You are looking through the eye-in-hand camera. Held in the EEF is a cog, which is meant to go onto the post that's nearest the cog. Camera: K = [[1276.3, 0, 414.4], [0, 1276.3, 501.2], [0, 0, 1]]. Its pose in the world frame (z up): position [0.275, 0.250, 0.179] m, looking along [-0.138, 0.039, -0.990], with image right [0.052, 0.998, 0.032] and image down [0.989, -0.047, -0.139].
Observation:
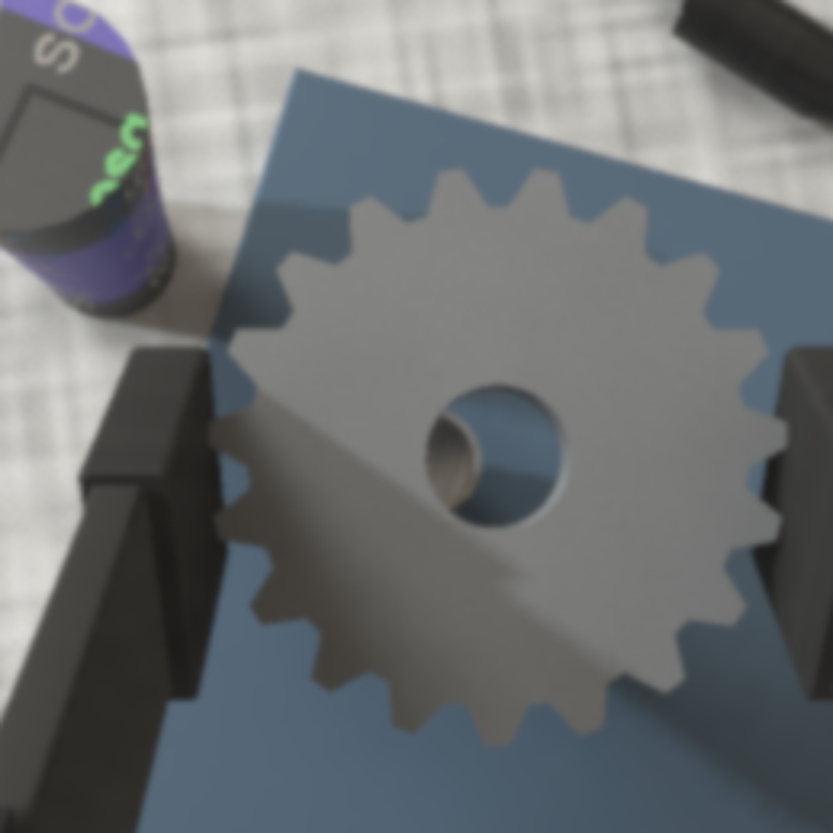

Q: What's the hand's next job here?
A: Tilt the cog's tail end 8.6° toward the top of the picture, pivoting on its lower end. Move the cog 6.4 mm to the left and 2.0 mm toward the top of the picture. Then slide it straight on.
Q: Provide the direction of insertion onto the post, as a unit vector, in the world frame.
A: [0.00, 0.00, -1.00]
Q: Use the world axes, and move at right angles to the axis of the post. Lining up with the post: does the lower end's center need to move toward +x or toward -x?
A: -x
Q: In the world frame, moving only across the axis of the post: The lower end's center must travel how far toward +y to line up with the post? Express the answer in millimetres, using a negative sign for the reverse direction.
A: -6.3
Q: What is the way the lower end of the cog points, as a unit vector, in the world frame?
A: [-0.15, 0.04, -0.99]
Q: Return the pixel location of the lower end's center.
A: [492, 459]
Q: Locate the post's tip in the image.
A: [428, 458]
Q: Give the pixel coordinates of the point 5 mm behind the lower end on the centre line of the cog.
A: [496, 458]
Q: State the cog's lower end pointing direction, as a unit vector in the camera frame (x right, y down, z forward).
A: [0.00, -0.01, 1.00]
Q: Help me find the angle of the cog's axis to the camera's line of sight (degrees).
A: 3.9°
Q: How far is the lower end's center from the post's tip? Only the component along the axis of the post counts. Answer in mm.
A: Unclear when looking along the axis: roughly 2 to 18 mm. A side view would help.
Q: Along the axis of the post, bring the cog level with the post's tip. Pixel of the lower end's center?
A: [483, 476]
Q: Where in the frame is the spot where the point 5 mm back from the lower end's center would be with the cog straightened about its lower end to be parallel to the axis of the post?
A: [497, 450]
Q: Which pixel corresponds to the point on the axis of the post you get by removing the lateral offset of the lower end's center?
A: [432, 440]
